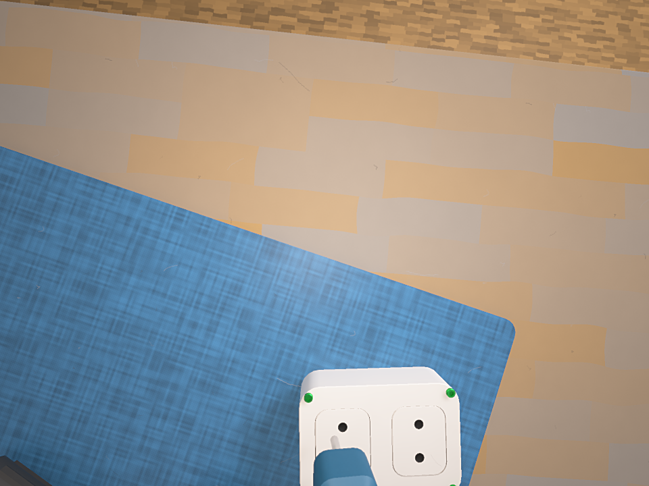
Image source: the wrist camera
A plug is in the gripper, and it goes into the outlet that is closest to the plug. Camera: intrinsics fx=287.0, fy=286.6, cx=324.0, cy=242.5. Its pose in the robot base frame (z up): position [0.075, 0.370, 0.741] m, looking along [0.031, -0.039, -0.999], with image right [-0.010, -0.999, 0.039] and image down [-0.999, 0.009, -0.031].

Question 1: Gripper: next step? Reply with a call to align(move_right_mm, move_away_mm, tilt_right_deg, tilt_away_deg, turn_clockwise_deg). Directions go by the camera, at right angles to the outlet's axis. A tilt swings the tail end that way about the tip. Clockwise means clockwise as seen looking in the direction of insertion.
align(5.7, 2.0, -5, -1, -1)
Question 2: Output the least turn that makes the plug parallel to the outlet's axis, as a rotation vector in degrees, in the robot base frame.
[-5, 0, 0]
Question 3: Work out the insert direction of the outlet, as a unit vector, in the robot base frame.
[0.00, 0.00, -1.00]
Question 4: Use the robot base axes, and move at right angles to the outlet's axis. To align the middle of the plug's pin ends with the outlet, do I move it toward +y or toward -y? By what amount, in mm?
-y, 5.9 mm
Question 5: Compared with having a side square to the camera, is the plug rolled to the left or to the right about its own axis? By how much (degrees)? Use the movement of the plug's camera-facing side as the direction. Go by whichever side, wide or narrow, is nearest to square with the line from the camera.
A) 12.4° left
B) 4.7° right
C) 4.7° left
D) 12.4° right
D
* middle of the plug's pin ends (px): [334, 457]
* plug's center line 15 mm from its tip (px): [338, 479]
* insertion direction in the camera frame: [-0.04, 0.03, 1.00]
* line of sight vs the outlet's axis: 33.7°
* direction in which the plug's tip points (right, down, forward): [-0.12, 0.03, 0.99]
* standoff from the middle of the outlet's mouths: 12.1 mm
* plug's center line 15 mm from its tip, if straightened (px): [336, 479]
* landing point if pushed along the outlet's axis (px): [332, 442]
